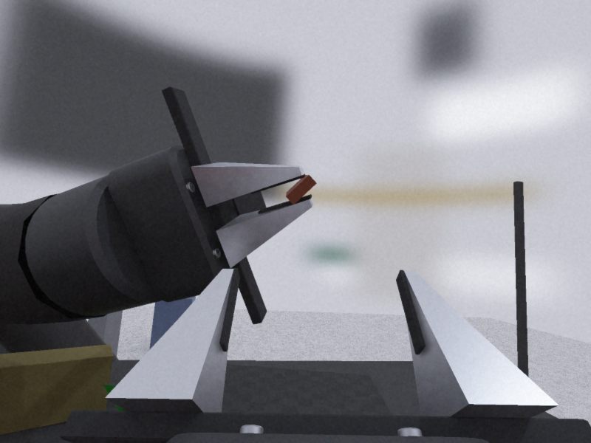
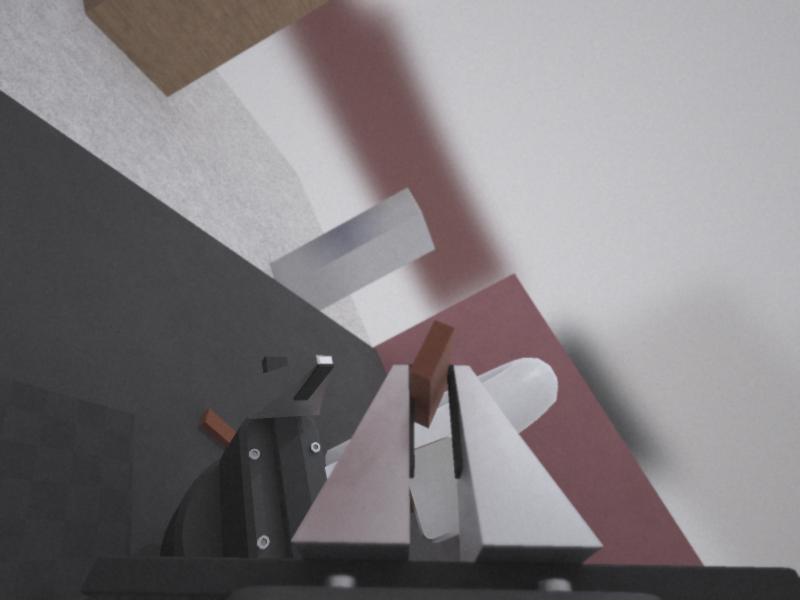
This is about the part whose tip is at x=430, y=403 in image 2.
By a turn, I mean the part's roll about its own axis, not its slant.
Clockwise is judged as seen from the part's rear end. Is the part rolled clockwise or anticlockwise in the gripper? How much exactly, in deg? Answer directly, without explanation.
25° clockwise
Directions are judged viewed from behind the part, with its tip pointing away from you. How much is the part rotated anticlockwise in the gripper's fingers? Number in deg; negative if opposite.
-25
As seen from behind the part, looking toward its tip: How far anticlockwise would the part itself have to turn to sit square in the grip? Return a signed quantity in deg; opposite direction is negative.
25
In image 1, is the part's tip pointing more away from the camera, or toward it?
Toward
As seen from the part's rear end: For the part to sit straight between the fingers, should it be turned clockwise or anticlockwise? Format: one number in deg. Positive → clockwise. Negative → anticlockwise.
-25
